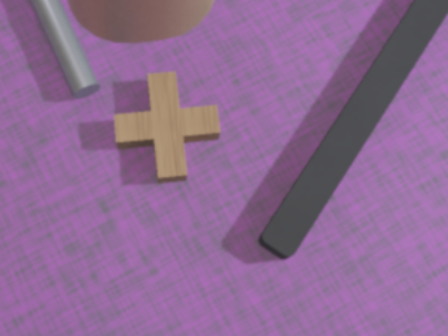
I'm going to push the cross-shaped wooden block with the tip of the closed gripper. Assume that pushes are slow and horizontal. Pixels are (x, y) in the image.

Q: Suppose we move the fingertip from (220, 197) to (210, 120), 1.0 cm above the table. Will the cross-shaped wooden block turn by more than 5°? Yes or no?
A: Yes
